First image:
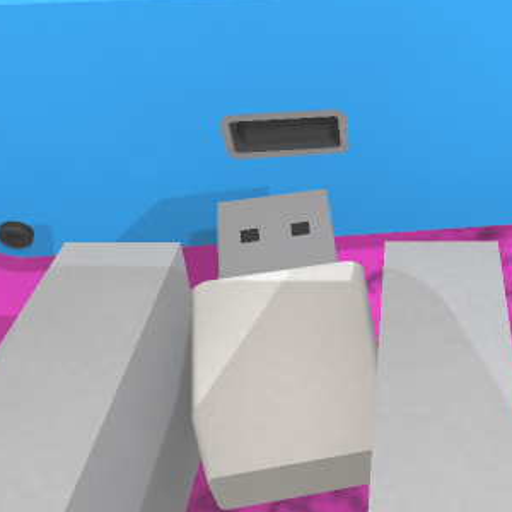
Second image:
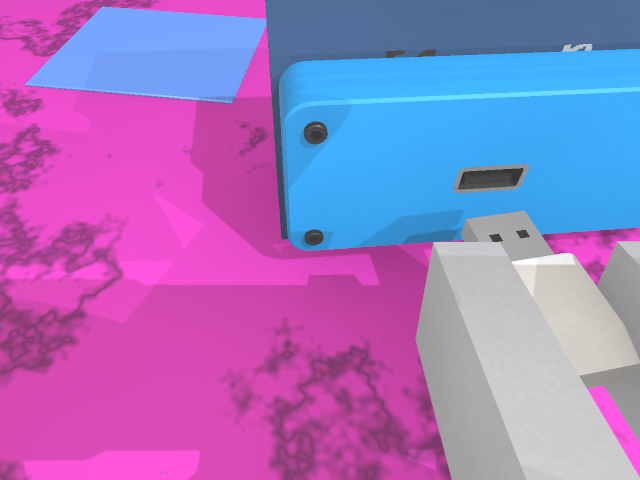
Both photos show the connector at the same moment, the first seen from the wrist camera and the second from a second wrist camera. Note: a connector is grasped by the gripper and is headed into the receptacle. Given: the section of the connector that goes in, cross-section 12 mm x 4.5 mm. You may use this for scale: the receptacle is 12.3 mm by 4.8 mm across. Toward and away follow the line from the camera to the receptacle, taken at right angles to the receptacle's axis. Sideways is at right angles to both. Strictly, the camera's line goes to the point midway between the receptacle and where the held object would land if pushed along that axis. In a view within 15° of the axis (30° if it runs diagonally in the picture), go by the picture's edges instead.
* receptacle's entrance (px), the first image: [285, 134]
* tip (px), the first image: [274, 208]
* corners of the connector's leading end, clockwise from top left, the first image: [216, 201], [326, 187], [329, 214], [223, 228]
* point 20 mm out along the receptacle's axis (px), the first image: [281, 269]
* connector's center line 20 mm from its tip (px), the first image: [288, 357]
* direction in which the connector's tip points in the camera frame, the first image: [-0.20, -0.74, 0.64]
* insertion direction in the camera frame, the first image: [-0.11, -0.75, 0.65]
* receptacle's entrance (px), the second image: [490, 178]
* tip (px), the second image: [492, 221]
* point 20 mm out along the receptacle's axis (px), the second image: [530, 257]
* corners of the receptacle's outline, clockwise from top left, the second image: [463, 171], [524, 167], [516, 186], [457, 189]
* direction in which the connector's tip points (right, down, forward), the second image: [-0.20, -0.74, 0.64]
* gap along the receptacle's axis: 8 mm
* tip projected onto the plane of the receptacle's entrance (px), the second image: [478, 192]
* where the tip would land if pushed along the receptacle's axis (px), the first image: [276, 157]
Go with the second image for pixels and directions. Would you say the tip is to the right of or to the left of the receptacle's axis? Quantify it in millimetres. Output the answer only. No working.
3 mm left
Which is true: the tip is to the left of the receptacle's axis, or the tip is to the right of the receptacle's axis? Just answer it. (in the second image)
left
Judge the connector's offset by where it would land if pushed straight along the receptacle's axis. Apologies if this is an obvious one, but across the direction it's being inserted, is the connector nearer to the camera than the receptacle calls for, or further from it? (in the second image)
further
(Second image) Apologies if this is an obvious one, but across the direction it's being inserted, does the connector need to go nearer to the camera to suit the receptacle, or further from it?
nearer
